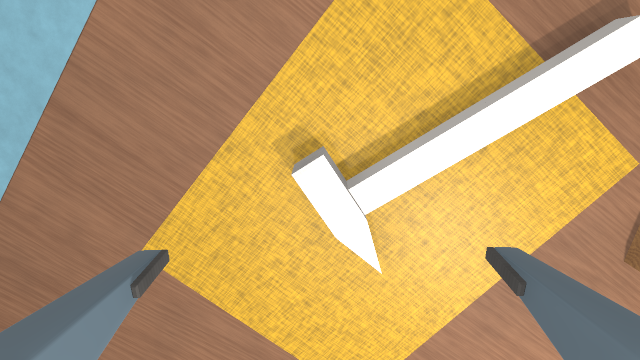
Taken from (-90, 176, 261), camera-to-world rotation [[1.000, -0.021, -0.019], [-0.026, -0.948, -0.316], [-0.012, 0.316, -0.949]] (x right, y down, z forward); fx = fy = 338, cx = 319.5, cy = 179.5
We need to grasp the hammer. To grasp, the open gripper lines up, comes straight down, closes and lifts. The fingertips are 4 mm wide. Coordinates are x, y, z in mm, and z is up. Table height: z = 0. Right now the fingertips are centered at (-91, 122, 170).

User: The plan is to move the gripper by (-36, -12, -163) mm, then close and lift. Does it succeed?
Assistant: No.
